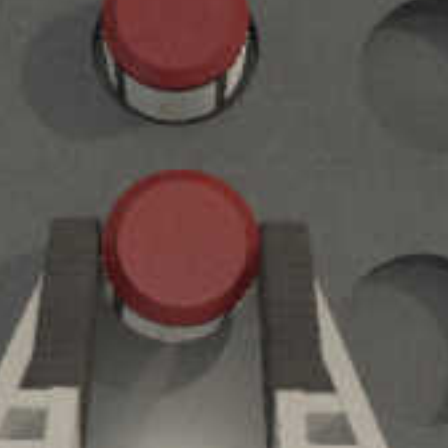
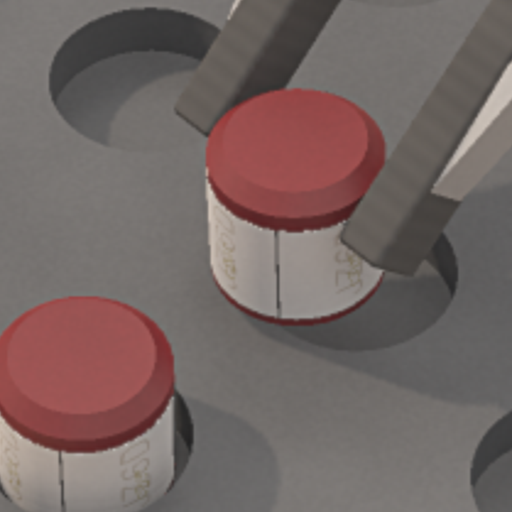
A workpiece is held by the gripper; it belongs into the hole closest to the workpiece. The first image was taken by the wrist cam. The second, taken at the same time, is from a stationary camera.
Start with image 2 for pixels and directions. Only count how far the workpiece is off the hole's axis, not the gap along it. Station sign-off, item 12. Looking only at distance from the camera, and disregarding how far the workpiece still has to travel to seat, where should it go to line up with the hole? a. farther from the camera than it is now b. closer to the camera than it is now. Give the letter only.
a
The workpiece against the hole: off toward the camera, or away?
toward the camera
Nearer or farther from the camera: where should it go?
farther
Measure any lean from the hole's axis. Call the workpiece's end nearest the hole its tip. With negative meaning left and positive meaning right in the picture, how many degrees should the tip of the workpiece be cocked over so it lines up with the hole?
-2°
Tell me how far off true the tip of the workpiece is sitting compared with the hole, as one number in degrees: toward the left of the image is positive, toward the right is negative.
-2°
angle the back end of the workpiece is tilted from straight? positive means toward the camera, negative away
-2°
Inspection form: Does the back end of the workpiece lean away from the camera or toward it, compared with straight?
The back end leans 2° away from the camera.
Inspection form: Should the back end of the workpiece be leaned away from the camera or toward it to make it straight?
The back end should be leaned 2° toward the camera.
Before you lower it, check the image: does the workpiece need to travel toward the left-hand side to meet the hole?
No
